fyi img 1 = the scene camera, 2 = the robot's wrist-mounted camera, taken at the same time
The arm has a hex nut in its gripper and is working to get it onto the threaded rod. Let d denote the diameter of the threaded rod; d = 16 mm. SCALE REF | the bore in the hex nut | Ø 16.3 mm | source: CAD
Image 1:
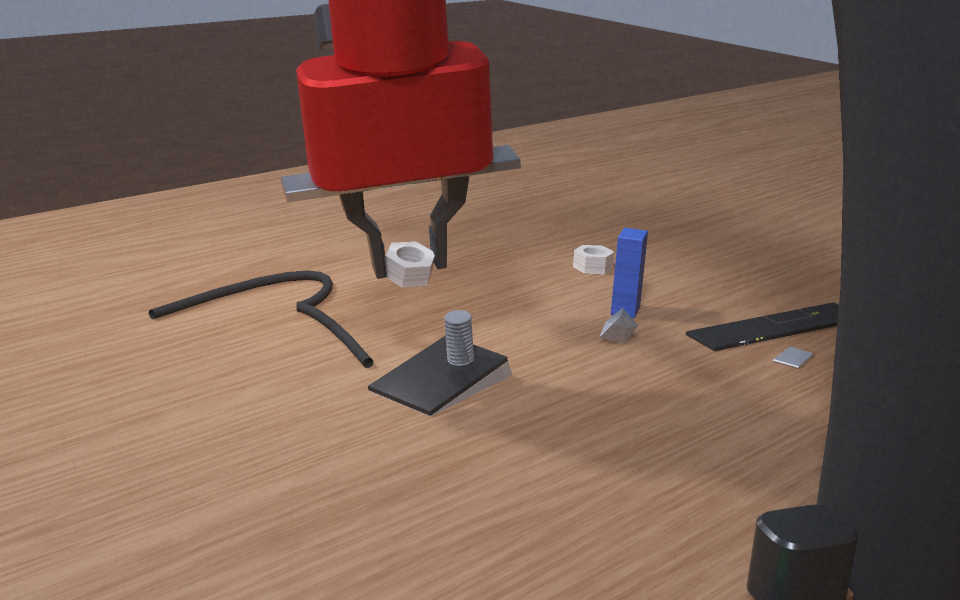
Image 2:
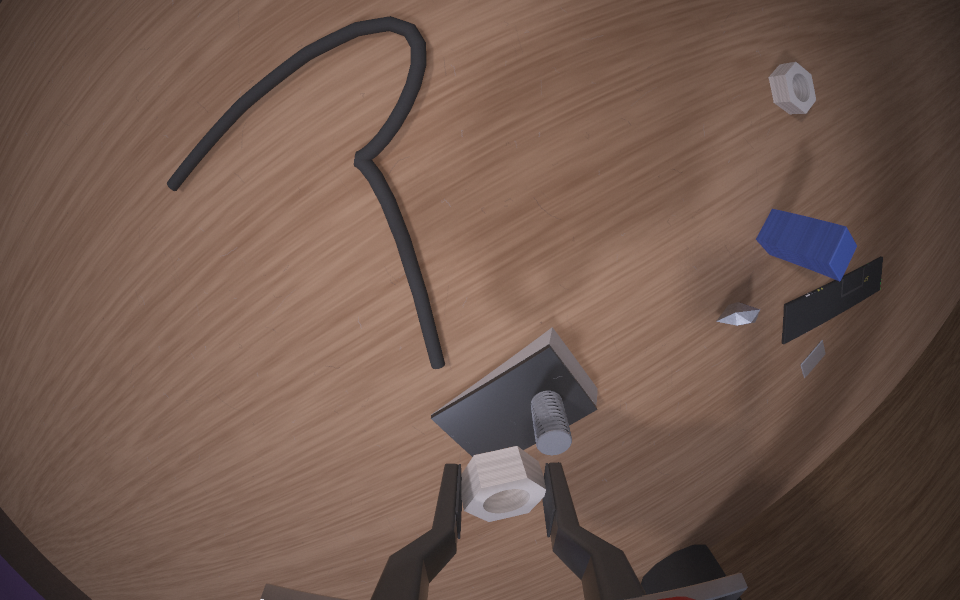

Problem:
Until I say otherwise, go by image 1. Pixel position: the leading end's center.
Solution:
[407, 274]
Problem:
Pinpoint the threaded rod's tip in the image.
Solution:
[457, 316]
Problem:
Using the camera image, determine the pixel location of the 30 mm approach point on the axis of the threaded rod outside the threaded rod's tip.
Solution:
[454, 269]
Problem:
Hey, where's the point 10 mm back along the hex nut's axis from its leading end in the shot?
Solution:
[409, 259]
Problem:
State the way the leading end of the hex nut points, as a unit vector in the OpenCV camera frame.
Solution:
[-0.17, 0.82, 0.54]
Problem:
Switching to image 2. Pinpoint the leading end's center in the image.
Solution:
[498, 470]
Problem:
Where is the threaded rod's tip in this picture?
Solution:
[554, 443]
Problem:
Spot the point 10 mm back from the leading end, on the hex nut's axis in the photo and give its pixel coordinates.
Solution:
[504, 493]
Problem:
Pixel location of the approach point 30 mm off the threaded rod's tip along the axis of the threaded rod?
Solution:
[564, 497]
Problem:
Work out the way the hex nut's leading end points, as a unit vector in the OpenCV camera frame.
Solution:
[-0.19, -0.53, 0.82]
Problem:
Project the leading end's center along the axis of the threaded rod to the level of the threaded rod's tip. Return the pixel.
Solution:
[496, 424]
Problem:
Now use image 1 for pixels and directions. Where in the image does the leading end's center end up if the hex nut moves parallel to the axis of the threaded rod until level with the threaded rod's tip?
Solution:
[410, 313]
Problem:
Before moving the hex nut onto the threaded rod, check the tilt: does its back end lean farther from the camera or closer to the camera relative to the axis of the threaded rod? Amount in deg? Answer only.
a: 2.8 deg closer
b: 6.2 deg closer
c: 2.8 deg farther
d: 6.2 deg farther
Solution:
b
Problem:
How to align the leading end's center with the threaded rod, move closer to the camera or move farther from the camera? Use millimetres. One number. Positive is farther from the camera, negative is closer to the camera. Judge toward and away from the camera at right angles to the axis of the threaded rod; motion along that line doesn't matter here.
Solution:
-7.0
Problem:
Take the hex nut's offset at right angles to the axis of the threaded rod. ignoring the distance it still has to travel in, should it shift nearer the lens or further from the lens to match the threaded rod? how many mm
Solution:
nearer the lens, 7.0 mm
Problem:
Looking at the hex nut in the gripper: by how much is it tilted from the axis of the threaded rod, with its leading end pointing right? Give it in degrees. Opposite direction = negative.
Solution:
-12.3
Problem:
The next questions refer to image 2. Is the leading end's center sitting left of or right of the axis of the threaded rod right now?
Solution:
Left
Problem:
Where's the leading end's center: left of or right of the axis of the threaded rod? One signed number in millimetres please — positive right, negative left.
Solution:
-23.0
